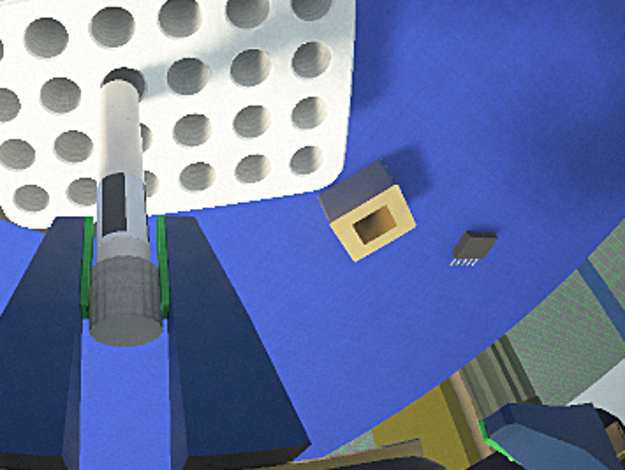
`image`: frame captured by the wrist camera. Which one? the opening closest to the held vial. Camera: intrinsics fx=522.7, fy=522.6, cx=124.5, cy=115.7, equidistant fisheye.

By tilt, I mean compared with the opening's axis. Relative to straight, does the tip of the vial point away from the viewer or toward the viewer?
toward
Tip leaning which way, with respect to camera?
Toward the camera.
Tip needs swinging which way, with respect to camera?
Away from the camera.
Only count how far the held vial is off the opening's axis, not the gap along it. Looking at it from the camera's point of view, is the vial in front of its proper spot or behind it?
behind
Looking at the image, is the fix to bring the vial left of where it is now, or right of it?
The fix is to bring it right.
